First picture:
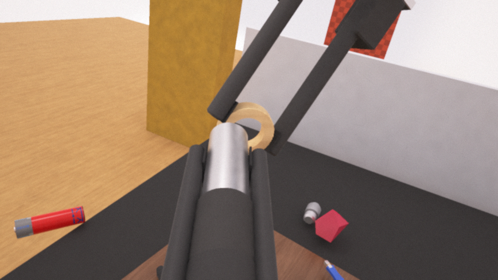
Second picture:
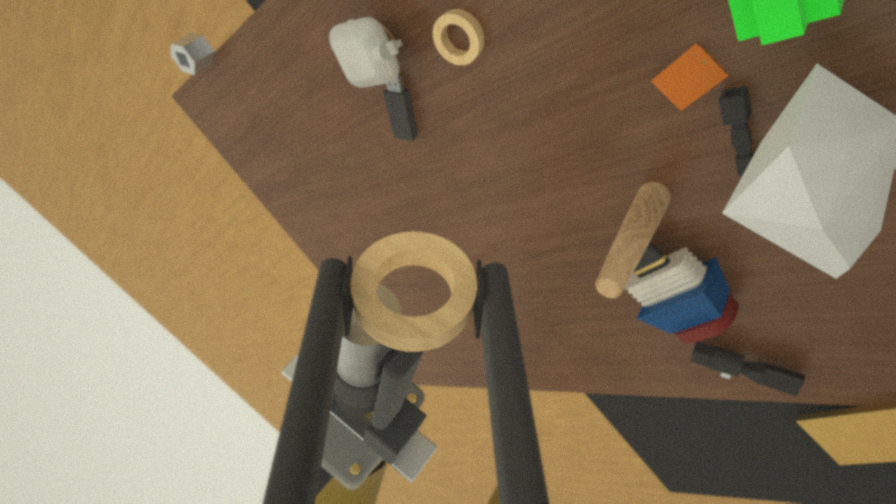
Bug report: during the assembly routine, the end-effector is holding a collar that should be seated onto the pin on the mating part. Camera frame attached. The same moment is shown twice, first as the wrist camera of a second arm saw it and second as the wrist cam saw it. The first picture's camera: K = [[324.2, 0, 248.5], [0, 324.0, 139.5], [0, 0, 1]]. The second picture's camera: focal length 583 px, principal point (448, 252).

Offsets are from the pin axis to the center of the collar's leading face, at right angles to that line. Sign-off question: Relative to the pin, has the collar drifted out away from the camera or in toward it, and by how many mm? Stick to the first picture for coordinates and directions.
Out away from the camera, 8 mm

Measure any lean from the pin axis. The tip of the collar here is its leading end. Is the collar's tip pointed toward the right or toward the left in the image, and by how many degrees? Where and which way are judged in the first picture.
Toward the right, 9°

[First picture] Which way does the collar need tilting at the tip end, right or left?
Left

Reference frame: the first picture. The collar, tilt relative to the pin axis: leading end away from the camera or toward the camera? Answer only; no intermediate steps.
toward

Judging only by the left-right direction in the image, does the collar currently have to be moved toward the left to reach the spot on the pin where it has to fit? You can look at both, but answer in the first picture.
Yes

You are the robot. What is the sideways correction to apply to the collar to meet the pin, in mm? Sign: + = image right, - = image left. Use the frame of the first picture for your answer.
-10 mm
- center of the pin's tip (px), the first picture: (228, 138)
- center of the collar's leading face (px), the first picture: (246, 133)
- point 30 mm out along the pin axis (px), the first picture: (230, 109)
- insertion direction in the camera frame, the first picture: [0.02, 0.59, -0.81]
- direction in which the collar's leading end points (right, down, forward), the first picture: [0.18, 0.55, -0.82]
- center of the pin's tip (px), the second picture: (367, 313)
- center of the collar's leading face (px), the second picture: (413, 296)
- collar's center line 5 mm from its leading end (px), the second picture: (414, 287)
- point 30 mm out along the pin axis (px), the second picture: (371, 269)
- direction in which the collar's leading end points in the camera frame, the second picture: [-0.06, 0.58, 0.81]
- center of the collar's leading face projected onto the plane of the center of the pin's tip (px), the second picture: (408, 316)
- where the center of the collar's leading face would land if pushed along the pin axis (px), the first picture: (246, 150)

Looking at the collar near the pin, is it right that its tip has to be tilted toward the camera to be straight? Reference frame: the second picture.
No

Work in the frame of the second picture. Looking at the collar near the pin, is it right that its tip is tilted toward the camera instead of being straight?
Yes
